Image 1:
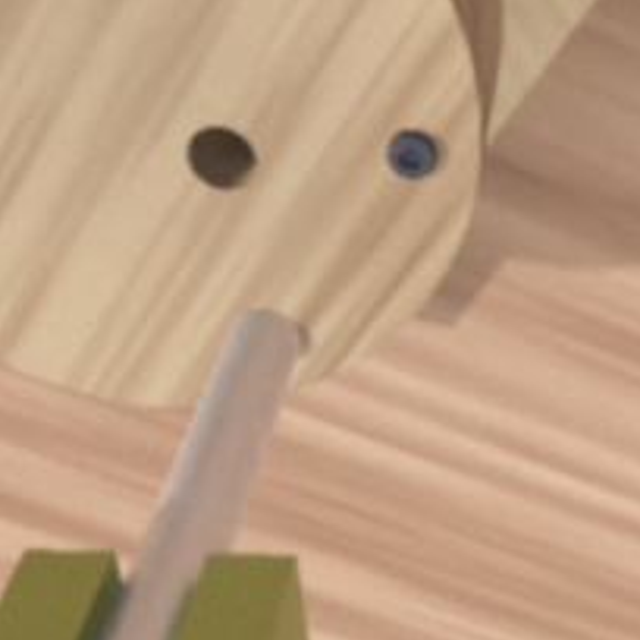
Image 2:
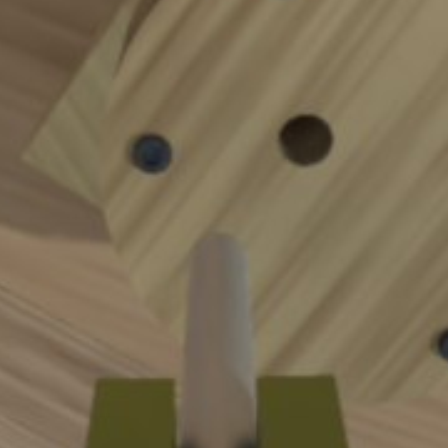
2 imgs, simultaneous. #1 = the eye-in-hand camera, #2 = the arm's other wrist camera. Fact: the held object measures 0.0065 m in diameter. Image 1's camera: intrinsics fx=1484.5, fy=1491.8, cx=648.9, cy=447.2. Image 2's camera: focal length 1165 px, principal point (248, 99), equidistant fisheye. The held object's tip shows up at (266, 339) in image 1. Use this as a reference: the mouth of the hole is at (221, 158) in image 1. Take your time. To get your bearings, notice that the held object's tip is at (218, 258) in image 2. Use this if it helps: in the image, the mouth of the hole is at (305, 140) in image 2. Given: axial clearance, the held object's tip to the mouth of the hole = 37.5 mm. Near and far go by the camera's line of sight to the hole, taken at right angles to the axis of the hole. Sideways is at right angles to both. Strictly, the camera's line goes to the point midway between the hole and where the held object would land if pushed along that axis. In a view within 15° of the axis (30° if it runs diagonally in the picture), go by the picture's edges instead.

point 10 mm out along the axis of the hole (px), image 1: (200, 200)
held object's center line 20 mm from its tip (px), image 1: (217, 466)
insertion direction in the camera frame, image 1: [0.00, -0.60, 0.80]
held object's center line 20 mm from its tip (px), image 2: (217, 353)
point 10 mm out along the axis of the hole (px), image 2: (311, 165)
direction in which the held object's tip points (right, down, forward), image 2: [-0.02, -0.33, 0.94]
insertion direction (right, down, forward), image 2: [-0.03, -0.30, 0.95]
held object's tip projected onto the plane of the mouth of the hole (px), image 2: (215, 144)
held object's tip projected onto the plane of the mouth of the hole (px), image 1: (334, 158)
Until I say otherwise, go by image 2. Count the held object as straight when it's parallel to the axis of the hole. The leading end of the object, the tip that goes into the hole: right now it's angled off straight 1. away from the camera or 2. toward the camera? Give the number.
2
